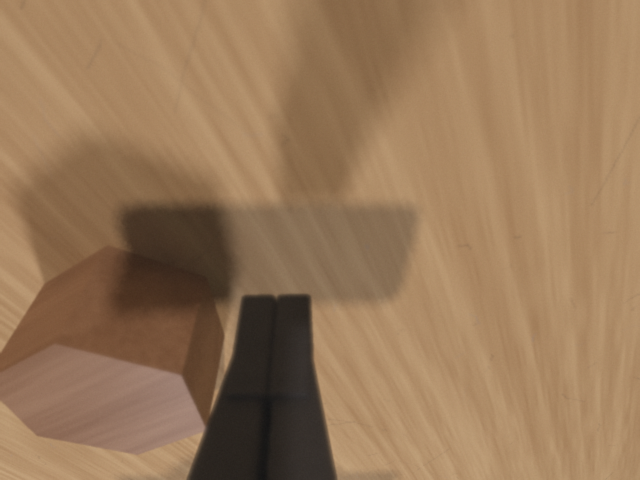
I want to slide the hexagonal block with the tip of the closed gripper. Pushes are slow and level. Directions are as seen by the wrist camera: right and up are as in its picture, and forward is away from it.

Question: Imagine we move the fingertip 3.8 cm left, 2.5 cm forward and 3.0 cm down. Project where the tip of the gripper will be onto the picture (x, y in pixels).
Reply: [154, 410]

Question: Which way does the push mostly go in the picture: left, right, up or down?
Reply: left

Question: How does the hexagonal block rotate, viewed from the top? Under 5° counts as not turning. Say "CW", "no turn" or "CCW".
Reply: CW
